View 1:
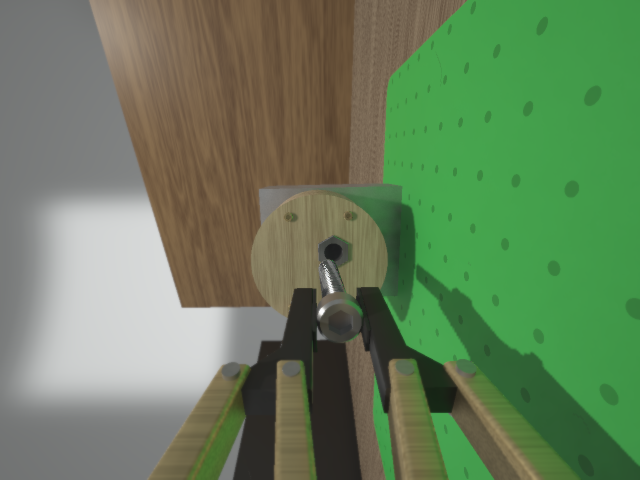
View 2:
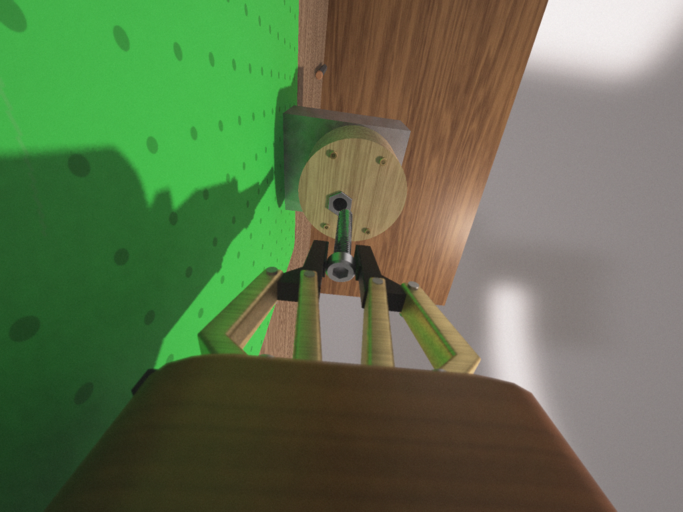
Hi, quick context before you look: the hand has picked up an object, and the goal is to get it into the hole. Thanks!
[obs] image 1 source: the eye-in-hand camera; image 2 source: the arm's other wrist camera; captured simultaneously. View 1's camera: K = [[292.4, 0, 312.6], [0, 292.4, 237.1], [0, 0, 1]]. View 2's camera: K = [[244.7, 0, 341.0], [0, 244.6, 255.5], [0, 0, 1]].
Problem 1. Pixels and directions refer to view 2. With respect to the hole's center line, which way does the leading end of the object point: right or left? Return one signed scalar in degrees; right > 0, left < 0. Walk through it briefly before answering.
Leading end at (345, 214)
50 mm back along its center line: (341, 261)
If it were straight, that would be at (344, 259)
The difference has a component of 3.2 px left
At about 1.87 px/mm, that's 3.2 / 1.87 = 1.7 mm
Its rear end leans asin(1.7 / 50) = 2° that way, so its leading end points right
Answer: 2
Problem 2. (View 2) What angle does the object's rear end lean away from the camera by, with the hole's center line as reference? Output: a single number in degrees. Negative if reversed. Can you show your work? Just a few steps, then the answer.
If it were straight, the object would be seen about 28° from end-on
It's seen about 29° from end-on
Its rear end leans 29 - 28 = 1° farther from the camera, so its leading end points closer to the camera
Answer: 1
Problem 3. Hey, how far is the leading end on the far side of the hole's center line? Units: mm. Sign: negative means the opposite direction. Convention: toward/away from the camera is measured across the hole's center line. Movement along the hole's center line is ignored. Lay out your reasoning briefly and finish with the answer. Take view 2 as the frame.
View 2: leading end at (345, 214), hole at (339, 204)
View 1: leading end at (327, 268), hole at (333, 252)
Let g be the gap along the axis, d the offset away from view 2's camera, and s the offset to the right in view 2
s ≈ 4.4 mm
In view 2 it looks 6.8 mm out along the axis: 0.44 g + 0.9 d - 0.02 s = 6.8
In view 1 it looks 7.4 mm out along the axis: 0.28 g - 0.96 d - 0.11 s = 7.4
Solving: g = 20.3 mm, d = -2.3 mm
Answer: -2.3
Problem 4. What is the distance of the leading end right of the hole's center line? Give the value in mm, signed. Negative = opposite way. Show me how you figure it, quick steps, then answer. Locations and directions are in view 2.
Leading end at (345, 214), hole at (339, 204)
Gap along the axis ≈ 20.4 mm
Pushed straight in, it lands at (345, 202)
Its miss has a component of 5.8 px right
Scale that way ≈ 1.31 px/mm
Offset = 5.8 / 1.31 = 4.4 mm
Answer: 4.4
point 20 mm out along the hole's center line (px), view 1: (335, 262)
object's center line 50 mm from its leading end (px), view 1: (337, 310)
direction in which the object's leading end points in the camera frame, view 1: [-0.02, -0.20, 0.98]
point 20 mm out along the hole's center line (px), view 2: (339, 217)
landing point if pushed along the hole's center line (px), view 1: (326, 257)
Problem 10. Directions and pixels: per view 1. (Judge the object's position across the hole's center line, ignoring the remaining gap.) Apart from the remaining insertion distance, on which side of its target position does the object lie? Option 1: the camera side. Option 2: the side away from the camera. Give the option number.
2
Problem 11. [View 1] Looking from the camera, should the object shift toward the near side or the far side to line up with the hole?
Near side
